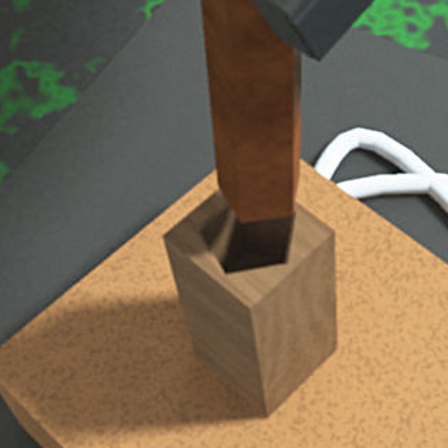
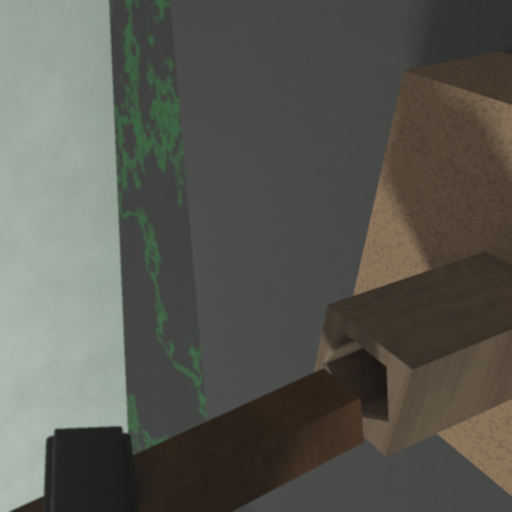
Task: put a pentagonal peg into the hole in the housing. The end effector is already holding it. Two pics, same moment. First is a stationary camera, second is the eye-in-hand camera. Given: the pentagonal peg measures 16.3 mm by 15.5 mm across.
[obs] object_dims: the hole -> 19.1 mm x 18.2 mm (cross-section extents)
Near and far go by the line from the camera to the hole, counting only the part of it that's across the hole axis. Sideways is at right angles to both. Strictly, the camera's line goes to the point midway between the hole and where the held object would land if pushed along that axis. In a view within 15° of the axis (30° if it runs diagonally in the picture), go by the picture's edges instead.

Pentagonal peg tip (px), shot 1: x=261, y=190
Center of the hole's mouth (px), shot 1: x=248, y=233
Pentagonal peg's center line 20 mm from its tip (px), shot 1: x=258, y=120
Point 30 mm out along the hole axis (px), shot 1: x=234, y=137
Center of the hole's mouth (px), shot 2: x=356, y=379
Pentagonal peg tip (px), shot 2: x=336, y=407
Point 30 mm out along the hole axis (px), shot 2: x=243, y=423
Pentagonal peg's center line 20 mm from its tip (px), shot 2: x=261, y=443
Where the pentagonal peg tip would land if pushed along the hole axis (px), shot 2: x=371, y=392
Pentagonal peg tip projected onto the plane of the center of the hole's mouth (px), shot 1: x=264, y=219
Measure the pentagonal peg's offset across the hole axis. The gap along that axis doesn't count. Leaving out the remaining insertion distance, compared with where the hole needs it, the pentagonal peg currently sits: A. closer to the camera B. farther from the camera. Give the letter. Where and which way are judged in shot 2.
A
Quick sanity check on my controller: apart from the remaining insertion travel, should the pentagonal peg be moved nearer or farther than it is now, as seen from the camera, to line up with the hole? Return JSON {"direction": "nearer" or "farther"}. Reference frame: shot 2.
{"direction": "farther"}
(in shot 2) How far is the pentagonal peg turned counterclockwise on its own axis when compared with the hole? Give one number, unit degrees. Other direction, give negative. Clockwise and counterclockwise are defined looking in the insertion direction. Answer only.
0.0
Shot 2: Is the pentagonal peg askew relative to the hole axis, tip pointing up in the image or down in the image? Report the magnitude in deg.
3.0° up
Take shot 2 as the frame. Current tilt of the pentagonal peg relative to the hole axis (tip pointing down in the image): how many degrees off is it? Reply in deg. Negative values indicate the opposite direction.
-3.0
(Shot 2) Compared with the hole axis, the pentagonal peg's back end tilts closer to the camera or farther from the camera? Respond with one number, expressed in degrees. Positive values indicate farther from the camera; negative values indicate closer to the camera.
-1.1
